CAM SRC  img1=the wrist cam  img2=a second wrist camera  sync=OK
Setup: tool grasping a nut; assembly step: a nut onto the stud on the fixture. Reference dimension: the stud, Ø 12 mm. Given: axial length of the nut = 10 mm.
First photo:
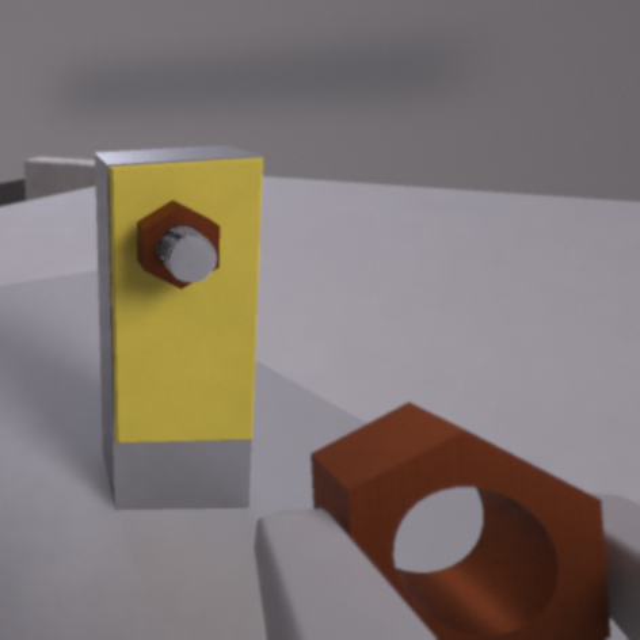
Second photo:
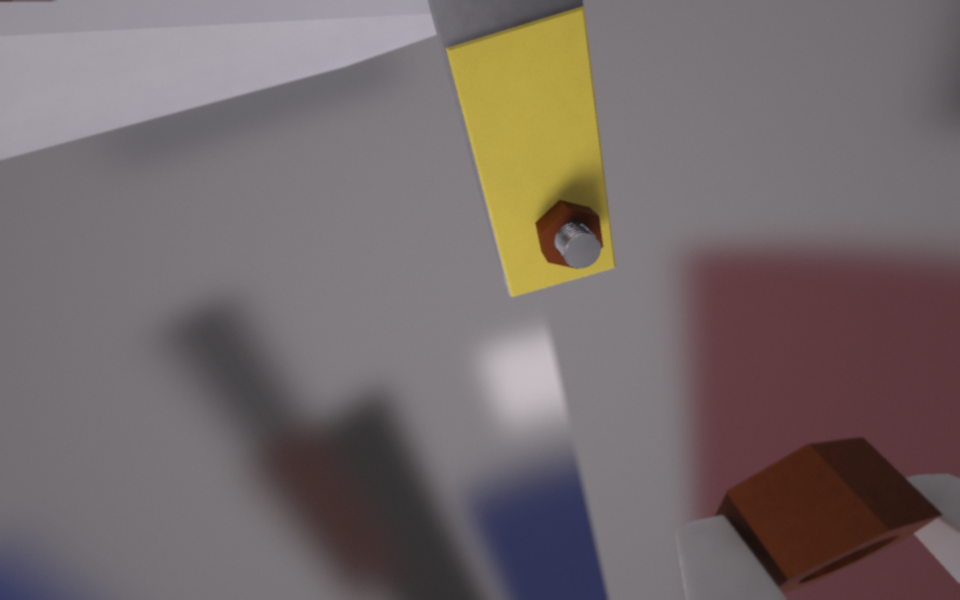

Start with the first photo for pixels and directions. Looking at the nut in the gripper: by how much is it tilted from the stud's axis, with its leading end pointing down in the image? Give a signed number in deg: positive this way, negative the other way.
15.0

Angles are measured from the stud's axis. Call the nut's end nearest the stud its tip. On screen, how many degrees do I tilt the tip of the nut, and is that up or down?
15.0°, up

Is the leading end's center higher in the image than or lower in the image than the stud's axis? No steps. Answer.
Lower

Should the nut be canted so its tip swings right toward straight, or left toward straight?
Left

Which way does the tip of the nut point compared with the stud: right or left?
Right
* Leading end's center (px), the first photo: (413, 510)
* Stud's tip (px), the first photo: (192, 260)
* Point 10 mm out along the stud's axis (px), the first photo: (204, 272)
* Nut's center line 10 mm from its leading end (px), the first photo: (473, 559)
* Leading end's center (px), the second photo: (781, 479)
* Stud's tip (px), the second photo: (583, 252)
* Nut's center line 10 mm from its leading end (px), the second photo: (846, 558)
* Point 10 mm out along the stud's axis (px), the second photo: (593, 265)
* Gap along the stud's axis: 85.8 mm
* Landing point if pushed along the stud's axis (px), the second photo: (583, 246)
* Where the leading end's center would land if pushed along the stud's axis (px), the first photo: (190, 267)

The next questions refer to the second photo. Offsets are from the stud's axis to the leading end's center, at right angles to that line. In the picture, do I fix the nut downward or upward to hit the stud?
Fix it downward in the picture.

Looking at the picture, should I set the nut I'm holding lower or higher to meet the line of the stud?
lower
